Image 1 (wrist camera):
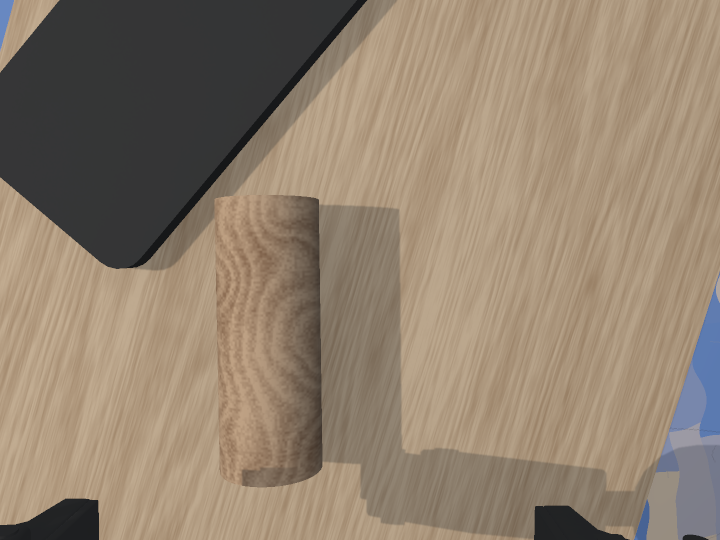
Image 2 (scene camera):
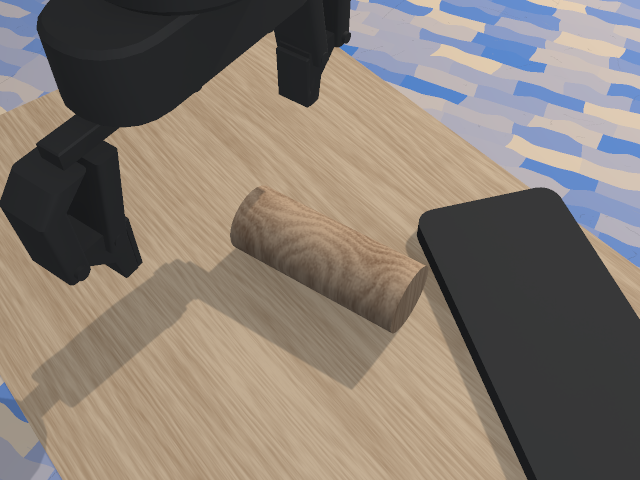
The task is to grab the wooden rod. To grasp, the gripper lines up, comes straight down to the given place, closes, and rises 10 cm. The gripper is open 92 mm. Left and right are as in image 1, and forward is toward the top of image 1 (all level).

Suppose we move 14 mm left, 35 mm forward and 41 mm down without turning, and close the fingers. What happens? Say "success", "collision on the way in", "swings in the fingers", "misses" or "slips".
success

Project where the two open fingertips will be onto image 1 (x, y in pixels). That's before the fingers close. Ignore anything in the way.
[115, 340] and [441, 344]
